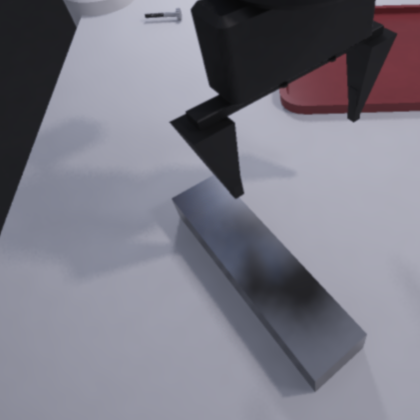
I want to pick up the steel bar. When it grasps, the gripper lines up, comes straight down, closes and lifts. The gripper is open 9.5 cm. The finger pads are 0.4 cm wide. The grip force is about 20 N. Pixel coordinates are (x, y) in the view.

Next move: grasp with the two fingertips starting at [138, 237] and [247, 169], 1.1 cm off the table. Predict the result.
It swings in the fingers, since they grip too far from its center of mass.
